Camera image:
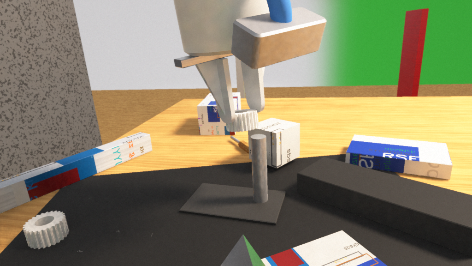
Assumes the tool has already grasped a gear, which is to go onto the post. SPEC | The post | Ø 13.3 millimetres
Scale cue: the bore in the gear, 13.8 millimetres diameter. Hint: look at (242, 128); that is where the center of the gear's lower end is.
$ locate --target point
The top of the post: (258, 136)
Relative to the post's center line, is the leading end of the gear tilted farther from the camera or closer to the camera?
Closer
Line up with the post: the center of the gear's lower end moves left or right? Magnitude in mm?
Right, 13.3 mm
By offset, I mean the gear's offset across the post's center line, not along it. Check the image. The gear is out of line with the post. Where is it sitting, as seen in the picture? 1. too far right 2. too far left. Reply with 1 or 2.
2
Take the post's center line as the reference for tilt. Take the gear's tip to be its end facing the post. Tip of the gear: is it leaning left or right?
Right.
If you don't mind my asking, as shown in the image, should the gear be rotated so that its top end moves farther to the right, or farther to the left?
Its top end should move 4° farther to the right.
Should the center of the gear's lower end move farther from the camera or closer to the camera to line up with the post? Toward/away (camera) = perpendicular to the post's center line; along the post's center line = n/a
Closer
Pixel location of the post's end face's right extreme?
(266, 136)
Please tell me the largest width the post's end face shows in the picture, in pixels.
15 px
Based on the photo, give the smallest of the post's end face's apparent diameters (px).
5 px
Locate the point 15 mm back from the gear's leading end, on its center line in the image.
(240, 111)
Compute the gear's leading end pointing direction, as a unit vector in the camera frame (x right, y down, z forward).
[0.12, 0.97, 0.21]
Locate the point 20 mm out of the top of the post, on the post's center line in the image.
(257, 113)
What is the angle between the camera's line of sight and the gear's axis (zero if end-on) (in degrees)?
79°
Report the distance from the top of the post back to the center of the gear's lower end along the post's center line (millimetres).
2.3 mm
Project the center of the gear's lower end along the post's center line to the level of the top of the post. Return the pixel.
(242, 130)
